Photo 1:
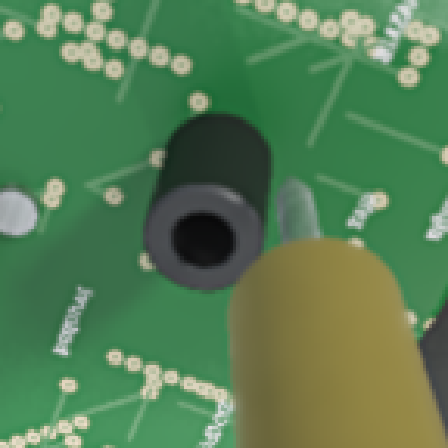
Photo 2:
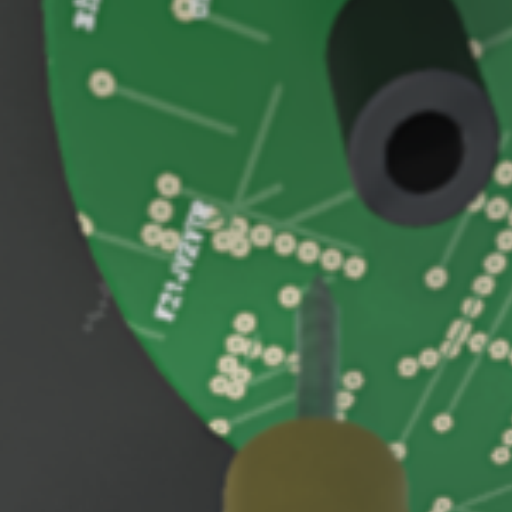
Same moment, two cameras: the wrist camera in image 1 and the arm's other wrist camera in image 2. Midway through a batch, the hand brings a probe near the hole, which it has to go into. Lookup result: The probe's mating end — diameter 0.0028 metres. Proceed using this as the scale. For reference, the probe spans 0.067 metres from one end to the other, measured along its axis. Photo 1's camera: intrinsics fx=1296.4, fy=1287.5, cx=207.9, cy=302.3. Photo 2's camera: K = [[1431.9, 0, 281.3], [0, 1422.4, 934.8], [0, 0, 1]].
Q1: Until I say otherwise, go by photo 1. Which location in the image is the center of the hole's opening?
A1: (203, 241)
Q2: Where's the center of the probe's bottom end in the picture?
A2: (290, 178)
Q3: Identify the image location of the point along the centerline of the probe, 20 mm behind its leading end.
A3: (311, 293)
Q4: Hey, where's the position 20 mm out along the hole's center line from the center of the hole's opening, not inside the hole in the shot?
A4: (178, 373)
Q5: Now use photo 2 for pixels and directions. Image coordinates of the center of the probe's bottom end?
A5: (318, 275)
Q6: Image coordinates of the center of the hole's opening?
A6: (425, 155)
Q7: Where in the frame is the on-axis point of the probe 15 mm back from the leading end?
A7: (317, 409)
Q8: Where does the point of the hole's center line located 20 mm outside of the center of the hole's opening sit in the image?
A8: (471, 317)
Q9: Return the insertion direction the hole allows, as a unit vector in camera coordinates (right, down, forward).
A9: [-0.08, -0.81, 0.58]
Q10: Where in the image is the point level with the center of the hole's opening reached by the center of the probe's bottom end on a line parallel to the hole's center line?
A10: (315, 261)
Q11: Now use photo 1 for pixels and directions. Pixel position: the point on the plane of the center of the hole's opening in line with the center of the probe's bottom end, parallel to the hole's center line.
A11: (290, 168)
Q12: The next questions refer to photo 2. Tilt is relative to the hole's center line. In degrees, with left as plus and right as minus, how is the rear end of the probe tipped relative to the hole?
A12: +7°
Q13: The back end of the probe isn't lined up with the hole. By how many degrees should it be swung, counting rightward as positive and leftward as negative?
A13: +7°
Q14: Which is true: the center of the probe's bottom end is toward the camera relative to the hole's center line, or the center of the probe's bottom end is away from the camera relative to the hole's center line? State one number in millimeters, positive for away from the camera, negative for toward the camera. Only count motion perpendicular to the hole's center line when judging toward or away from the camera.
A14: 5.0
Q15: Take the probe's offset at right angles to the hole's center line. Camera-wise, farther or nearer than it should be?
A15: Farther
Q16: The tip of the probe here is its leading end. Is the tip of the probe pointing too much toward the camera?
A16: Yes
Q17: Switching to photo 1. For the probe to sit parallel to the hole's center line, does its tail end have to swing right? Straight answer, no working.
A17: No
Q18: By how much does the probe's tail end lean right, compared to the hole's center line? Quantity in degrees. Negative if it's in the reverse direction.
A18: 5
